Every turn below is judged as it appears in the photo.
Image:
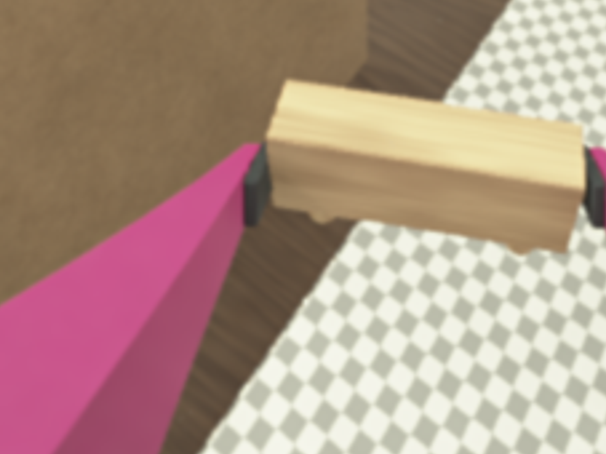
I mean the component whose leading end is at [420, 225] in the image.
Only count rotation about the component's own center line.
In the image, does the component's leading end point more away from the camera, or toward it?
away
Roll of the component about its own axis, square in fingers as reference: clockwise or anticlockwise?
clockwise
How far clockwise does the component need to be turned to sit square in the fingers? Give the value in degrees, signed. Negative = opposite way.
-8
